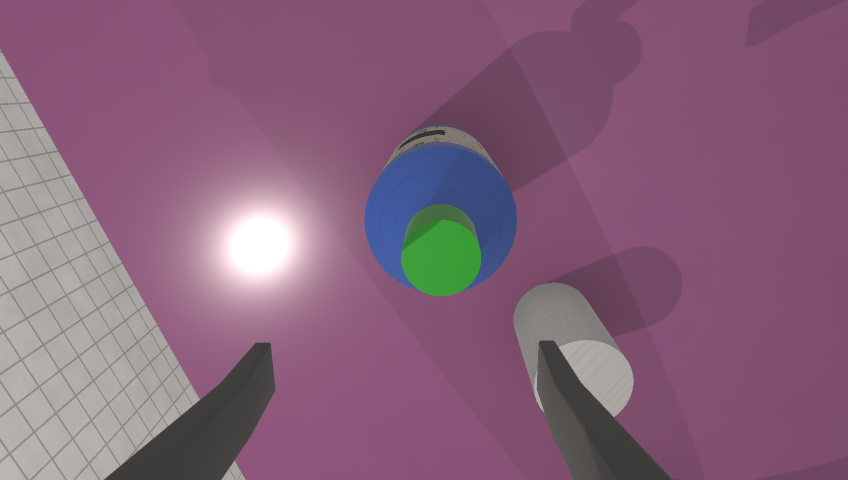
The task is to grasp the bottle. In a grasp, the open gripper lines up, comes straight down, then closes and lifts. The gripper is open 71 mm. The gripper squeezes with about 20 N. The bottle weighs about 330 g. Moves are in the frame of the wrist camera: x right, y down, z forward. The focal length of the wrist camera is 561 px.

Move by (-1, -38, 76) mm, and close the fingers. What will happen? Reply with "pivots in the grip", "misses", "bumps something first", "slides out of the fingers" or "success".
success

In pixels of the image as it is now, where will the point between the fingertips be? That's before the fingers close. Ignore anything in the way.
(408, 230)

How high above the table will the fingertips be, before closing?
138 mm
